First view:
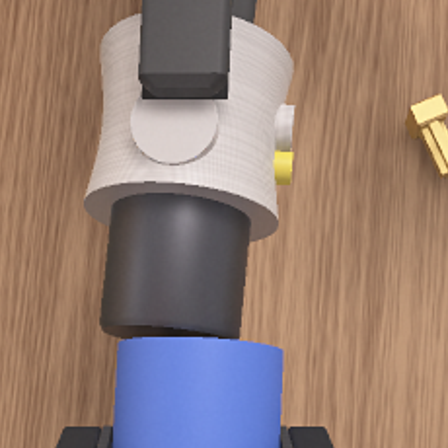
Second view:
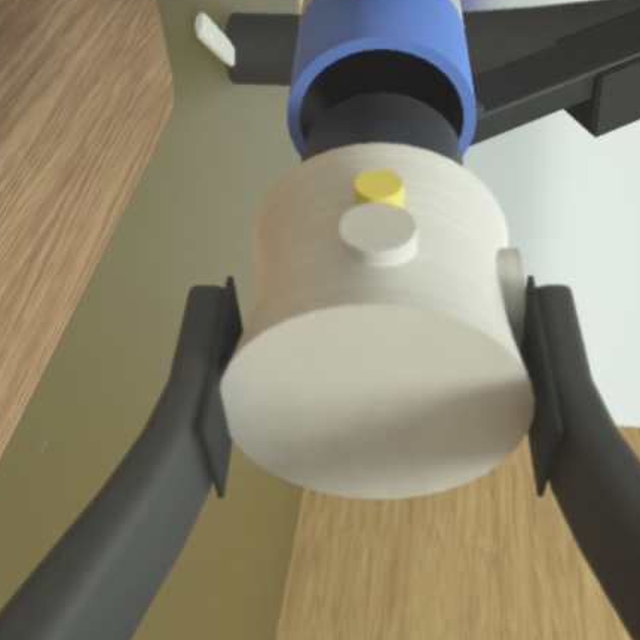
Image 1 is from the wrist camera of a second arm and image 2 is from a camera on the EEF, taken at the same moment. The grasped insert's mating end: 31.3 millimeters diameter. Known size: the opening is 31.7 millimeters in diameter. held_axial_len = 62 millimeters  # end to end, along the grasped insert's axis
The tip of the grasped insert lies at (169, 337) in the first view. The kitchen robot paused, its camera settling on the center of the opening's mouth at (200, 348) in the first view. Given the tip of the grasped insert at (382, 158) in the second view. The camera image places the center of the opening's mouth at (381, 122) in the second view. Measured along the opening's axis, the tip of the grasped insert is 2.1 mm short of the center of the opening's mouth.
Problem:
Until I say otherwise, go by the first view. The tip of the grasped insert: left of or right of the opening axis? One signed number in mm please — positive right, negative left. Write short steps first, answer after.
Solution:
Tip at (169, 337), opening at (200, 348)
Gap along the axis ≈ 2.1 mm
Pushed straight in, it lands at (168, 347)
Its miss has a component of 32.1 px left
Scale that way ≈ 4.53 px/mm
Offset = 32.1 / 4.53 = 7.1 mm
Answer: -7.1
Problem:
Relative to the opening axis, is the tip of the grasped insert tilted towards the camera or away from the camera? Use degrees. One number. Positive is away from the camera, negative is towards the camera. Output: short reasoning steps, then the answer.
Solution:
Tip at (169, 337)
50 mm back along its center line: (191, 117)
If it were straight, that would be at (180, 115)
The difference has a component of 1.0 px away from the camera
At about 1.95 px/mm, that's 1.0 / 1.95 = 0.5 mm
Its rear end leans asin(0.5 / 50) = 1° that way, so its tip points towards the camera
Answer: -1
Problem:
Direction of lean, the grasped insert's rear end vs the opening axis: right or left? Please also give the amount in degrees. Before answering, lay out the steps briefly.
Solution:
Tip at (169, 337)
50 mm back along its center line: (191, 117)
If it were straight, that would be at (180, 115)
The difference has a component of 11.2 px right
At about 4.46 px/mm, that's 11.2 / 4.46 = 2.5 mm
Its rear end leans asin(2.5 / 50) = 3° that way, so its tip points left
Answer: Right, 3°
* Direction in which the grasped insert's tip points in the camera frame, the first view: [-0.10, 0.99, -0.05]
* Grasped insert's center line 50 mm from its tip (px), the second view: (377, 350)
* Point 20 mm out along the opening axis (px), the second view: (381, 189)
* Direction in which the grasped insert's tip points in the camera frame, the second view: [0.01, -0.67, 0.74]
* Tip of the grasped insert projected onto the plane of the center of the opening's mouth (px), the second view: (382, 152)
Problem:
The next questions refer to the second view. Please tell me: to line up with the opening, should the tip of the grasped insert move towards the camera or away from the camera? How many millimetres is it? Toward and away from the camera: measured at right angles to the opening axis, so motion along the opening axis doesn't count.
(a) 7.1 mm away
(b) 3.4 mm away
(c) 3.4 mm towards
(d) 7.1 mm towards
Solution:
d
